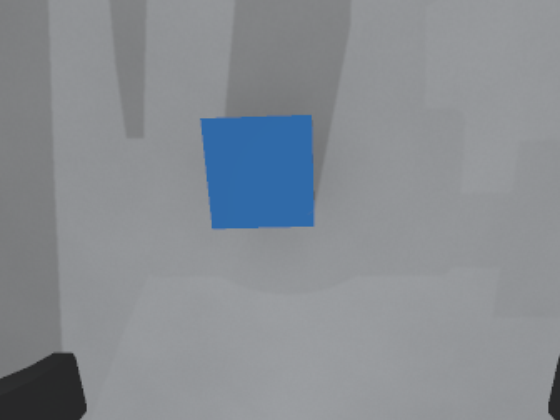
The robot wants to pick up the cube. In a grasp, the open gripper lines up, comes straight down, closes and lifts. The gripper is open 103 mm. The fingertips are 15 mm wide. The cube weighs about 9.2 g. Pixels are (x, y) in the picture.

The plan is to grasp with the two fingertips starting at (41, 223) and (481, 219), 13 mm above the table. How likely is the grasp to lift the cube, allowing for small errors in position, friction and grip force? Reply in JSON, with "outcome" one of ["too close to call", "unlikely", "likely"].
{"outcome": "likely"}
